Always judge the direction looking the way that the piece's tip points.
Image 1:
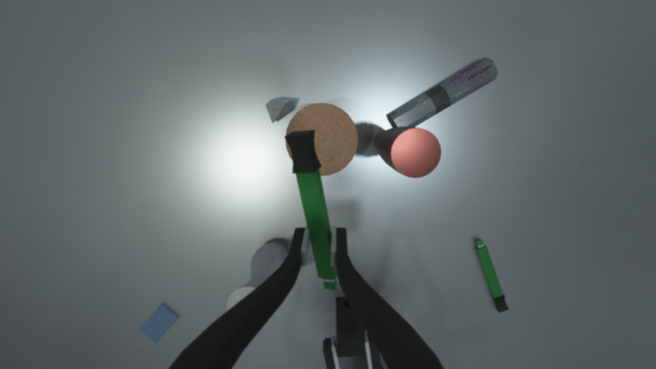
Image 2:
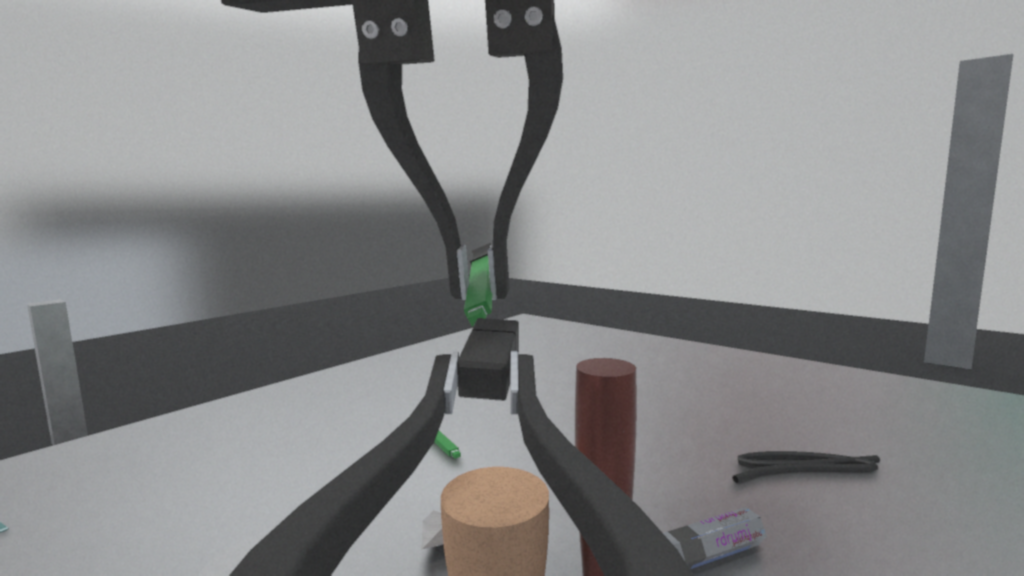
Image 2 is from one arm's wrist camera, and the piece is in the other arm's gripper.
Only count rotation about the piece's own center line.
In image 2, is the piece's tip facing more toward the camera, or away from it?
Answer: toward
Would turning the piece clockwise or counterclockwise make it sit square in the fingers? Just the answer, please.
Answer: counterclockwise
